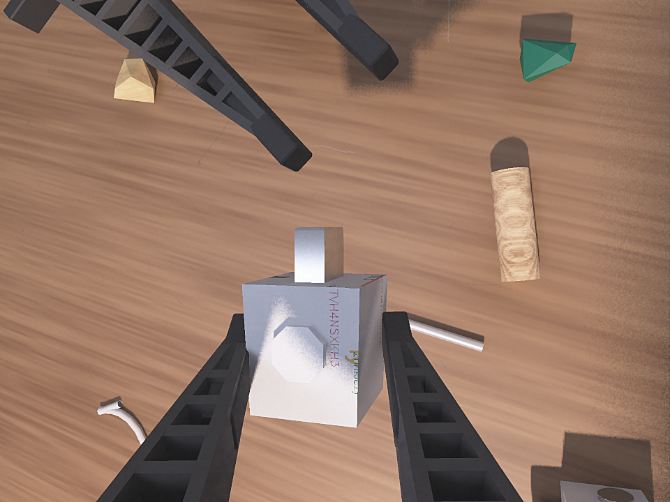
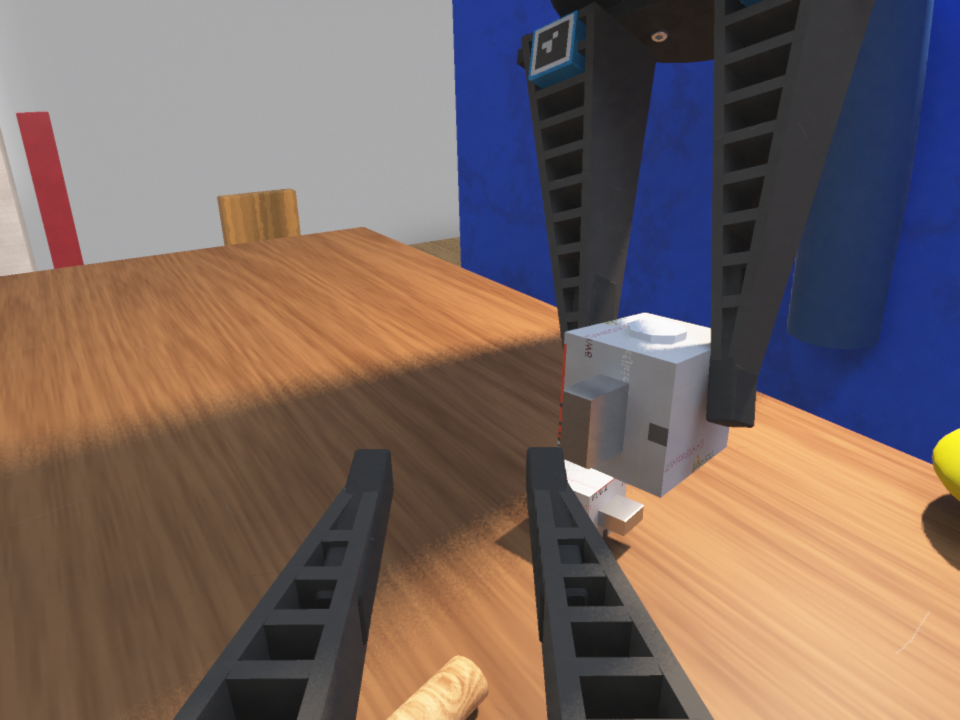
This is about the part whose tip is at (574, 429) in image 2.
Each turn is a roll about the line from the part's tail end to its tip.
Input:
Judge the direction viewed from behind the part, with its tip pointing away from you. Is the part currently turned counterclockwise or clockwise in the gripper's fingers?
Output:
Counterclockwise
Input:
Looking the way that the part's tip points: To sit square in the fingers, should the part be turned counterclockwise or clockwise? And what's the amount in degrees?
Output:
17° clockwise
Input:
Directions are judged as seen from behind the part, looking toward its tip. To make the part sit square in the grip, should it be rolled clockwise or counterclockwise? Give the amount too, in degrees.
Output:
17° clockwise
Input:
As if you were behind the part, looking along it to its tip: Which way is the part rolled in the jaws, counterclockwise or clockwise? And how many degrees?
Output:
17° counterclockwise
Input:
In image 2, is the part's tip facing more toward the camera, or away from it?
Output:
Toward
